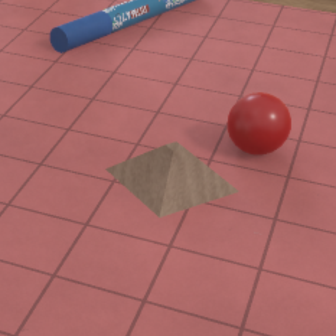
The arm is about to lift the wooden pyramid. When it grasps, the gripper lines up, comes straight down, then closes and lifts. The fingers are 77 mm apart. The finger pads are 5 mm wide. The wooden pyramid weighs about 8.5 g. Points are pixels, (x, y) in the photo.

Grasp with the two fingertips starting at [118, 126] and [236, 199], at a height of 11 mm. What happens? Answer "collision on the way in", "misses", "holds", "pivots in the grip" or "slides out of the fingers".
slides out of the fingers
